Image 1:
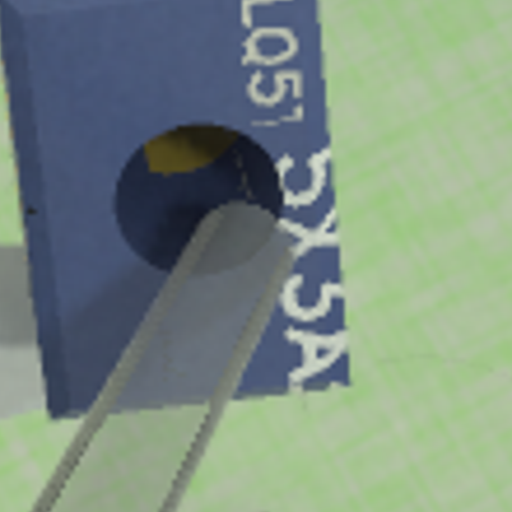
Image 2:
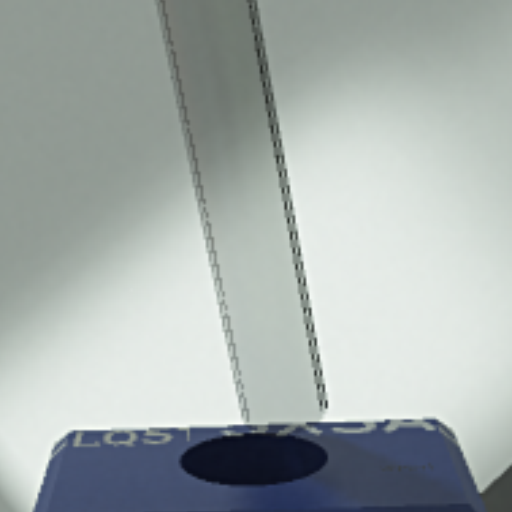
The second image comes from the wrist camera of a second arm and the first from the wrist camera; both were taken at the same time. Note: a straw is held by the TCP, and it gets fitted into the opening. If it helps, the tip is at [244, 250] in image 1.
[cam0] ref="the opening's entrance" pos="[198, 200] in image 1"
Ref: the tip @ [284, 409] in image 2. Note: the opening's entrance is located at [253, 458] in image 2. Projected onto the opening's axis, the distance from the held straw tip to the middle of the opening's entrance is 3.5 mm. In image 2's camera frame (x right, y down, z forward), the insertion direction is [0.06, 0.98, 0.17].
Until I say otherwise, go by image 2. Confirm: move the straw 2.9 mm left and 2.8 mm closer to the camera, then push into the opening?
No. Tilt the straw's back end 7° right and 18° farther from the camera, pivoting on its tip. Then make that move, and guide it straight in.
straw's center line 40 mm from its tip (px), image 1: [126, 470]
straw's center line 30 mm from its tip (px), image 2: [227, 111]
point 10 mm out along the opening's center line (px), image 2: [248, 348]
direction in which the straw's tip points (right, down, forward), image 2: [0.20, 0.87, 0.45]
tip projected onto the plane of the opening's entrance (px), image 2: [286, 446]
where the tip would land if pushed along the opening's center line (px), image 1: [238, 230]
